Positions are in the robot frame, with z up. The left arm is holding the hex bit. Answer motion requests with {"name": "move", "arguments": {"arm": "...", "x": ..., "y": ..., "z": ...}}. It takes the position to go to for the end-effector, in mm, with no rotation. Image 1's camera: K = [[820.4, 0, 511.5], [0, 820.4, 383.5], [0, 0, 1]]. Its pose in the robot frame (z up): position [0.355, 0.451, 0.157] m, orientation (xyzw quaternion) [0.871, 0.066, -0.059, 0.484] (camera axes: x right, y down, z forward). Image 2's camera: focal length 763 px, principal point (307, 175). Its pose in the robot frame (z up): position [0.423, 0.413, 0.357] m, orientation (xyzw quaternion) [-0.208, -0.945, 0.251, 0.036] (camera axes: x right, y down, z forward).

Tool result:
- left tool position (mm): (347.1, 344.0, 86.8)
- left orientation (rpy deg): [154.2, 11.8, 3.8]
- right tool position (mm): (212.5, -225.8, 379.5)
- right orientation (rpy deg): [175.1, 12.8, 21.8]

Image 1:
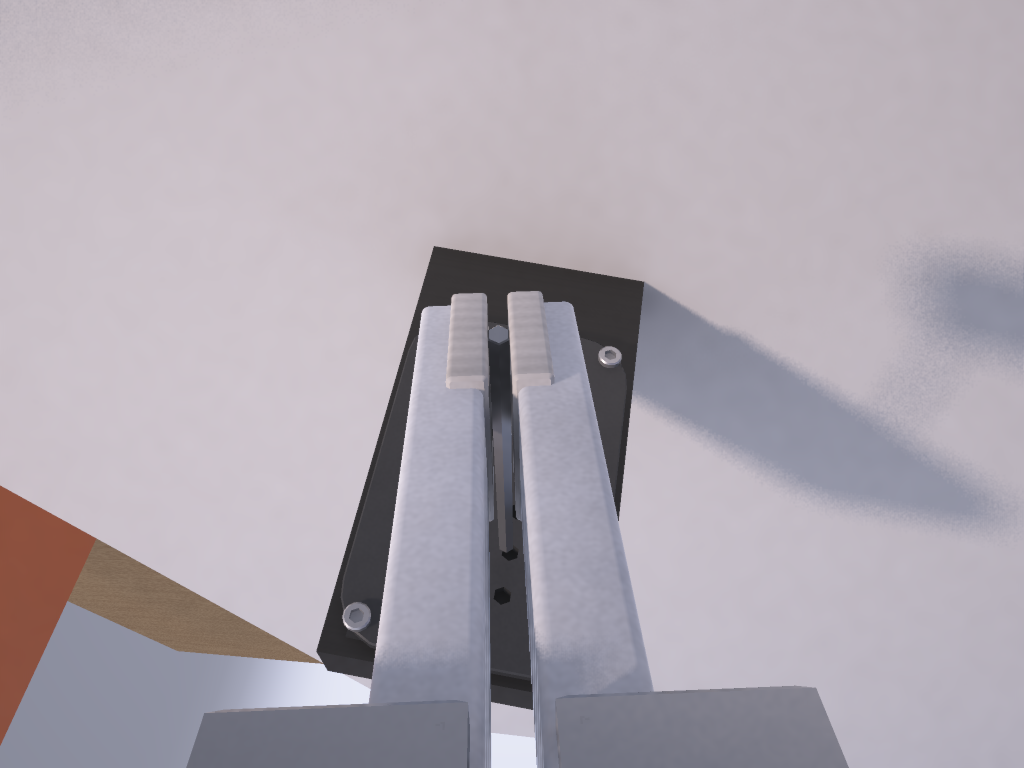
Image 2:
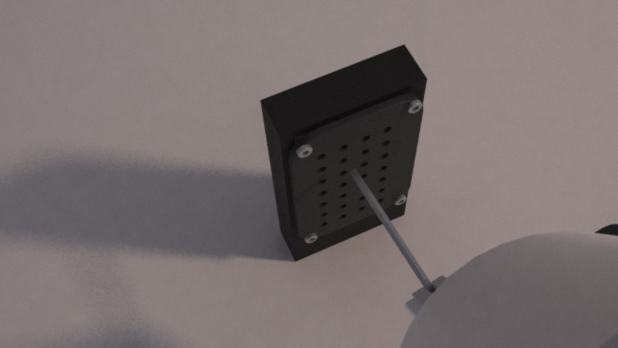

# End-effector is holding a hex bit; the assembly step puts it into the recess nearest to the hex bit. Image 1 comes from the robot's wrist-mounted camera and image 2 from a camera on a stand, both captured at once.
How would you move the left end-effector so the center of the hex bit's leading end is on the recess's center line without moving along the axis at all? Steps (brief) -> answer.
Now at (347.1, 344.0, 86.8)
Move by (1.1, 0.0, -0.9)
x: 347.1 + 1.1 = 348.2
y: 344.0 + 0.0 = 344.0
z: 86.8 - 0.9 = 85.9
=> {"name": "move", "arguments": {"arm": "left", "x": 348.2, "y": 344.0, "z": 85.9}}
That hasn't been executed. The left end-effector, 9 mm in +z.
{"name": "move", "arguments": {"arm": "left", "x": 347.1, "y": 344.0, "z": 95.8}}
